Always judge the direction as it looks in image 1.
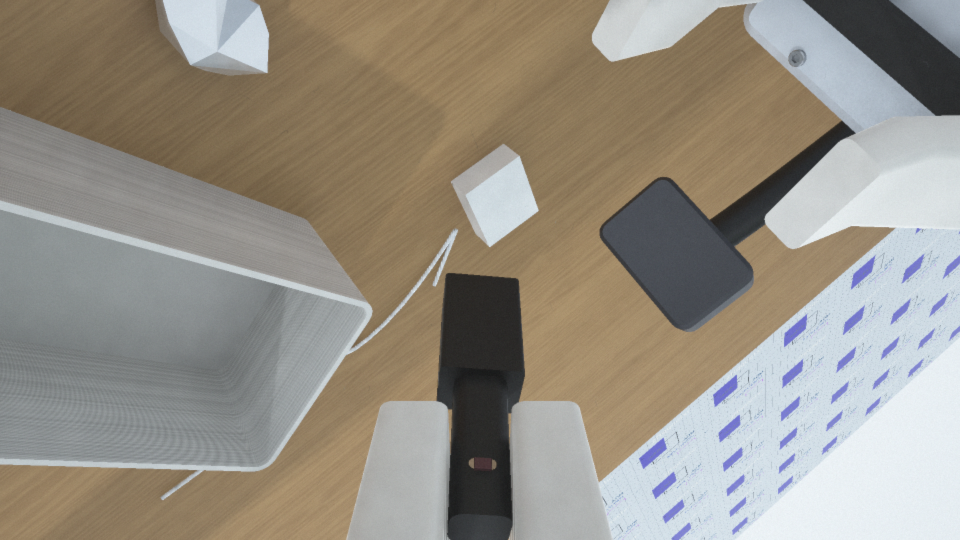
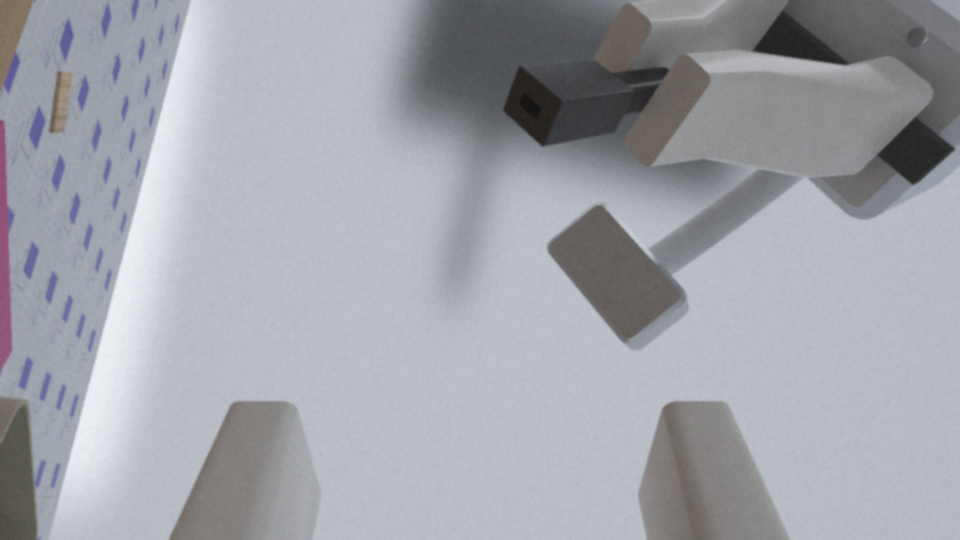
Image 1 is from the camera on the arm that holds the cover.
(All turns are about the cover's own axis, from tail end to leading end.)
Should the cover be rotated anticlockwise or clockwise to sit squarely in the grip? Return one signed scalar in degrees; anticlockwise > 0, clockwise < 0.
6
